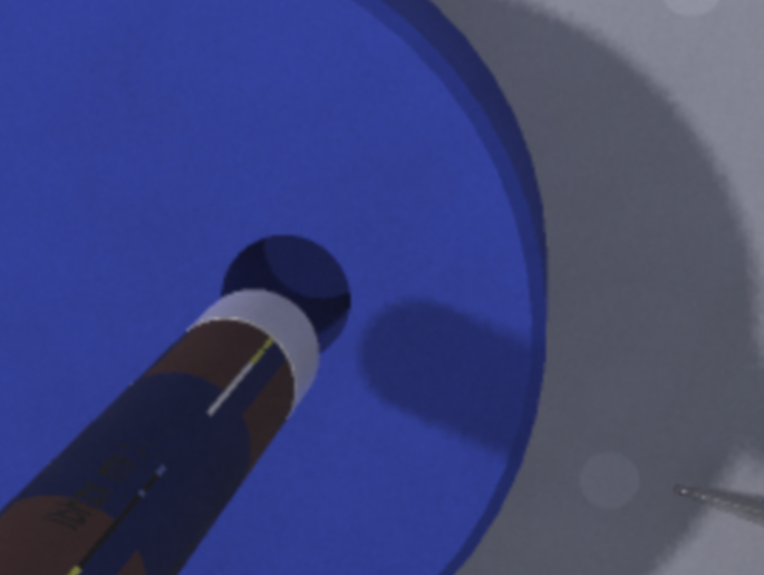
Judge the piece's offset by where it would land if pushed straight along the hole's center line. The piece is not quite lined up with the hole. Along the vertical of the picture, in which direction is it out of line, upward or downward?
Downward
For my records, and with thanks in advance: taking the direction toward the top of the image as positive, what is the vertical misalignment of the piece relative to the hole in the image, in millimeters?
-1 mm
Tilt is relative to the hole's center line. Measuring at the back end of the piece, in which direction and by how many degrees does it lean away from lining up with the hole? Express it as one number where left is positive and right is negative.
+4°
